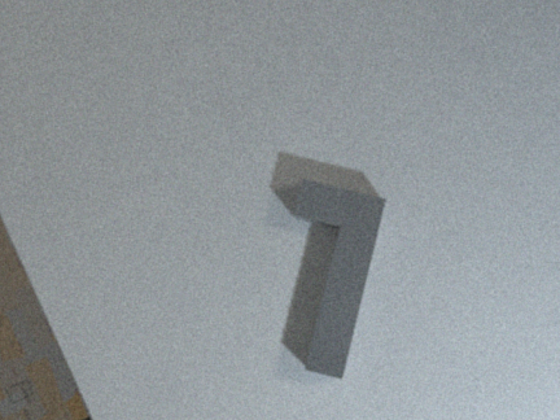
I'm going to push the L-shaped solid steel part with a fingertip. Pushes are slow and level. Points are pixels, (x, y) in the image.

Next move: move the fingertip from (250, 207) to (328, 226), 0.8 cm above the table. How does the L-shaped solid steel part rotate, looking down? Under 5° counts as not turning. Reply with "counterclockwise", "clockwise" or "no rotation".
clockwise
